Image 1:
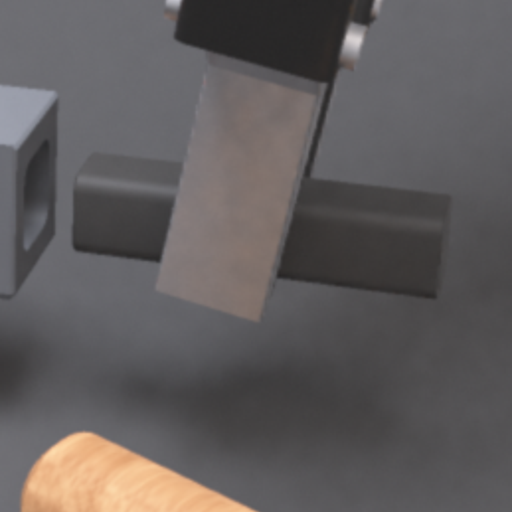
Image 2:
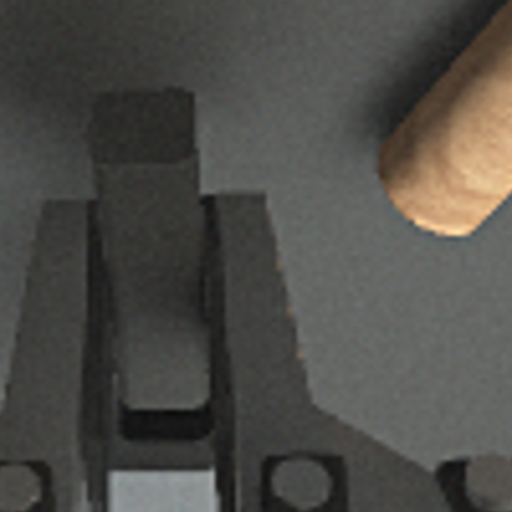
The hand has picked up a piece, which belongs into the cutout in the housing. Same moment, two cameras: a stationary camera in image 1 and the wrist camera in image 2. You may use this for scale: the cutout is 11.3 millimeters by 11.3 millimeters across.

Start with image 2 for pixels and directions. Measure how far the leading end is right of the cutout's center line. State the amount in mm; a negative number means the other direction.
+0.3

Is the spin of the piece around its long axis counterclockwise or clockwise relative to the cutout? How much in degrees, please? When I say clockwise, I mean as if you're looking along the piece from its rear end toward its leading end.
0°
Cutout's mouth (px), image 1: (36, 194)
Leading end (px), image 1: (82, 201)
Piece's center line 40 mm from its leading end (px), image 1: (430, 245)
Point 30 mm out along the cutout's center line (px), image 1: (291, 226)
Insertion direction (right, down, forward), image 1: [-0.95, -0.11, 0.30]
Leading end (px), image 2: (164, 371)
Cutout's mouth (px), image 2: (163, 398)
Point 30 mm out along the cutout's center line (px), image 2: (149, 239)
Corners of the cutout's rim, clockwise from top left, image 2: (115, 358), (210, 355), (215, 441), (115, 443)
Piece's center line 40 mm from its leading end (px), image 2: (144, 137)
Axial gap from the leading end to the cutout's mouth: 5.7 mm
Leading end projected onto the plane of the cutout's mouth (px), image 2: (166, 398)
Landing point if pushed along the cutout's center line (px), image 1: (35, 195)

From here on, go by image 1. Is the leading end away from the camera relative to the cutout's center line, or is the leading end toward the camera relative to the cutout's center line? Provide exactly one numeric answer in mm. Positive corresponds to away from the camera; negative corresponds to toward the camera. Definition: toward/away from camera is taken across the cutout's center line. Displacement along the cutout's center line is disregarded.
-0.3
